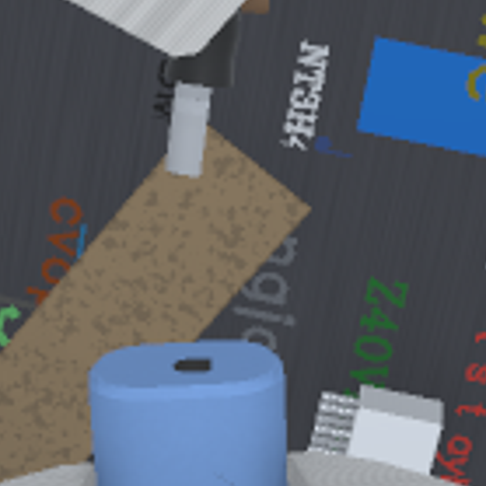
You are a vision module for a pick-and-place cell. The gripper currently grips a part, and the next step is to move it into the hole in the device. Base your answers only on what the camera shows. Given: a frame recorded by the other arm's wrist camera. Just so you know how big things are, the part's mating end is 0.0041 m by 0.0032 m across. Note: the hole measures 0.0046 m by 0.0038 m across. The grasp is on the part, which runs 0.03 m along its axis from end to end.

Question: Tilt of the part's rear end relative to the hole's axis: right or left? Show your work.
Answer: Leading end at (187, 172)
10 mm back along its center line: (200, 65)
If it were straight, that would be at (181, 65)
The difference has a component of 19.3 px right
At about 10.93 px/mm, that's 19.3 / 10.93 = 1.8 mm
Its rear end leans asin(1.8 / 10) = 10° that way, so its leading end points left
Final answer: right
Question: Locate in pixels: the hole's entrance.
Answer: (196, 365)
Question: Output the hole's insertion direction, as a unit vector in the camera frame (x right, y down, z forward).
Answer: [0.05, 0.99, 0.15]
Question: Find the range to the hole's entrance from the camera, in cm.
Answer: 16.1 cm
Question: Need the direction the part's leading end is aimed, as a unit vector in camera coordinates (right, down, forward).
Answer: [-0.13, 0.99, 0.09]
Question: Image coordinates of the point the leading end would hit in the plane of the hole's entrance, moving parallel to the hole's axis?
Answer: (197, 371)
